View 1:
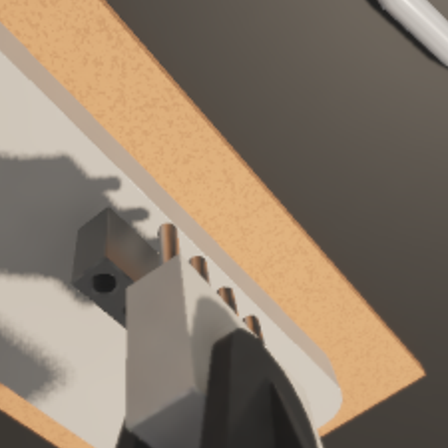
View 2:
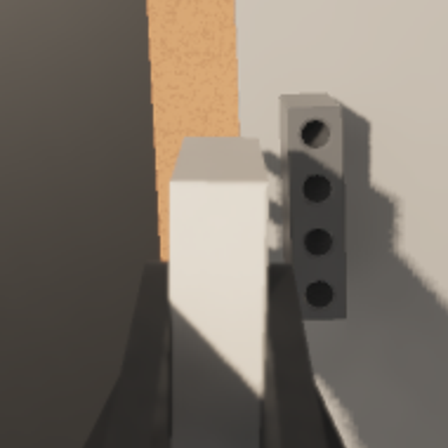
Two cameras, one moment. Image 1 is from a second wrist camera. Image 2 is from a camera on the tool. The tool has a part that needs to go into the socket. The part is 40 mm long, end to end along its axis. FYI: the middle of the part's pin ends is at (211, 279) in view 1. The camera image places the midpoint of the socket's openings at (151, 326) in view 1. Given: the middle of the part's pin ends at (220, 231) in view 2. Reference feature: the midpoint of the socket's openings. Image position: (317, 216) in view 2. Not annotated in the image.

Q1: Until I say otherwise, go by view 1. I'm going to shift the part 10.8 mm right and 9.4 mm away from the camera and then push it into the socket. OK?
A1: No. That move goes the wrong way. Turn the part 3.2° counterclockwise, as seen from its rear end. Move the part 10.8 mm left and 9.4 mm away from the camera. Then push it straight in.
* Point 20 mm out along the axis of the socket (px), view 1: (154, 414)
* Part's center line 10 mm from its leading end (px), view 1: (217, 317)
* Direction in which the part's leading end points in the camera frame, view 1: [-0.12, -0.52, 0.84]
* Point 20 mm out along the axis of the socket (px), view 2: (338, 262)
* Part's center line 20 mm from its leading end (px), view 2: (218, 280)
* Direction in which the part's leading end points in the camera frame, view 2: [0.02, -0.15, 0.99]
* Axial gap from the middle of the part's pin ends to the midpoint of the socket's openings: 0.7 mm
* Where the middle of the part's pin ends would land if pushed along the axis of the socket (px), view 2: (220, 229)
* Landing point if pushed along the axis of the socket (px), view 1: (210, 276)
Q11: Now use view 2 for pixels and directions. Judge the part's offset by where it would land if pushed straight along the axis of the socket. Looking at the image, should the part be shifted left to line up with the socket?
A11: No
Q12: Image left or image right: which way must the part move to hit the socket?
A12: Image right
